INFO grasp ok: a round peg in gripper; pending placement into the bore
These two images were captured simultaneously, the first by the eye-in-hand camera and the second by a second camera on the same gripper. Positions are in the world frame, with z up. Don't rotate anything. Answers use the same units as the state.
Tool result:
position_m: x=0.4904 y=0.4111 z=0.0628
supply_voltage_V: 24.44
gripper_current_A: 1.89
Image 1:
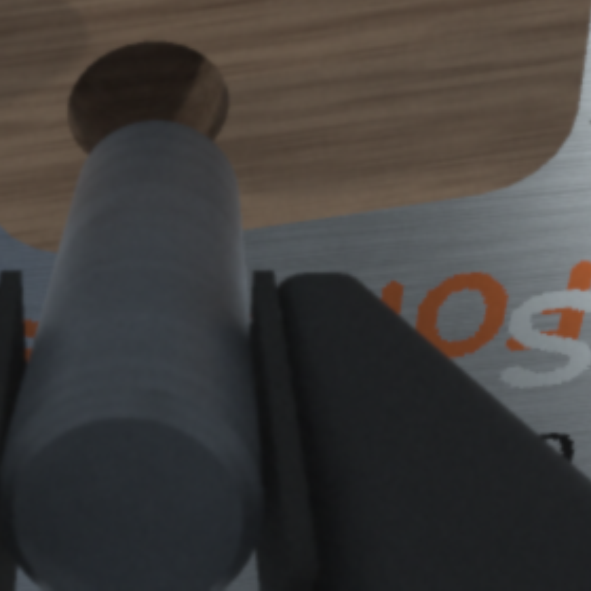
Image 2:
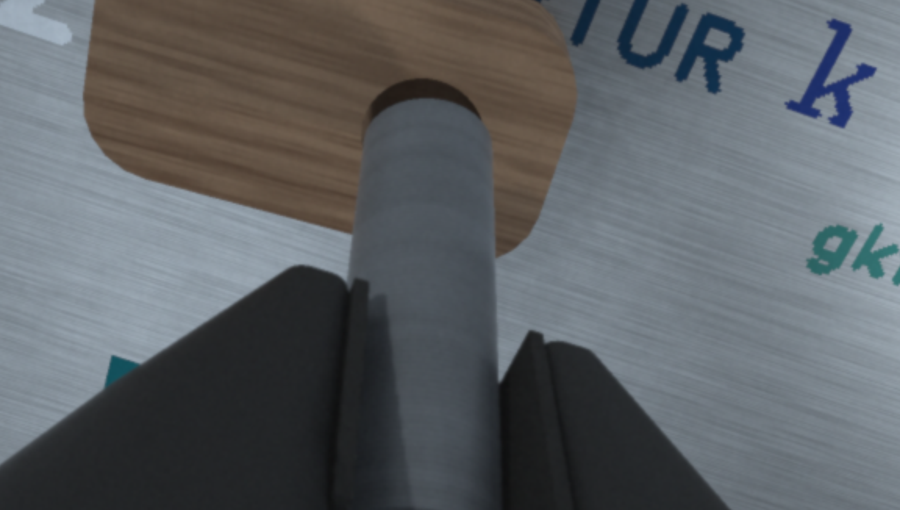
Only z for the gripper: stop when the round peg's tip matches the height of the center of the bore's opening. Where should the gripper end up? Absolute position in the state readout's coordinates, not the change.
x=0.4904 y=0.4111 z=0.0527
